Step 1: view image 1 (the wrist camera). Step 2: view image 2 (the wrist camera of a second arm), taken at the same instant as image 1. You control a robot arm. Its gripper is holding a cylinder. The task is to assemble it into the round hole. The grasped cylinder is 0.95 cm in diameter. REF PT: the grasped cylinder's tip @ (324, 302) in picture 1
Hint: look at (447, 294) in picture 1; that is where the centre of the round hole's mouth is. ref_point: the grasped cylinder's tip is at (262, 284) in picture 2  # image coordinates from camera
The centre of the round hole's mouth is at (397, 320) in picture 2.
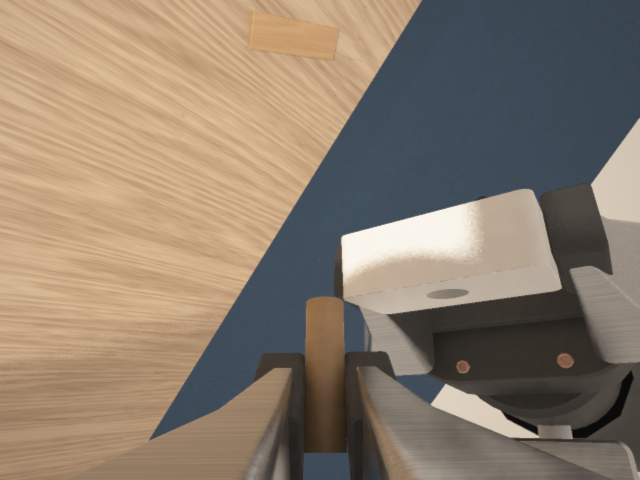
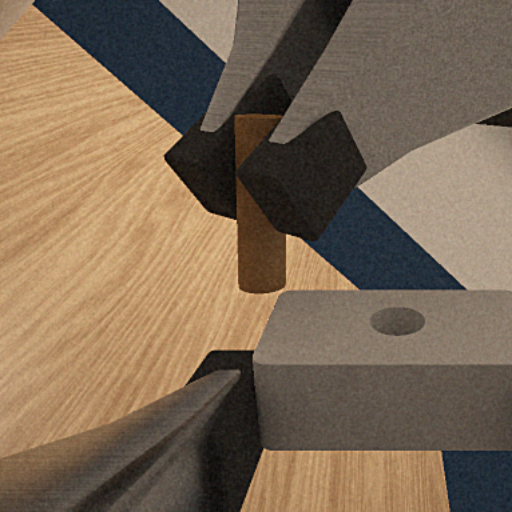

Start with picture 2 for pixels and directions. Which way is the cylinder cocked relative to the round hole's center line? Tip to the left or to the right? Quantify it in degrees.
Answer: Left, 3°
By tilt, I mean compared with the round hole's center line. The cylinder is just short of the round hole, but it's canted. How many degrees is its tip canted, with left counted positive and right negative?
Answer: +3°
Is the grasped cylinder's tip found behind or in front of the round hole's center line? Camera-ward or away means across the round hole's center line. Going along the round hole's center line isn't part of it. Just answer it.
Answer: Behind
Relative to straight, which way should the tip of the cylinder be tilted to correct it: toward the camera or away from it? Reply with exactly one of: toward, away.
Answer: away
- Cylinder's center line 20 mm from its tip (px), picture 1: (325, 384)
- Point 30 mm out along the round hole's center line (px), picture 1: (464, 426)
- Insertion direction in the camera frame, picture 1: [-0.02, -0.93, 0.37]
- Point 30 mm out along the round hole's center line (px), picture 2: (397, 161)
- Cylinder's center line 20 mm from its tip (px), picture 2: (261, 189)
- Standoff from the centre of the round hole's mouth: 0.06 cm
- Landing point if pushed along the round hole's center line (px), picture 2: (262, 287)
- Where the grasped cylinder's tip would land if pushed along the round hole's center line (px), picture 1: (324, 300)
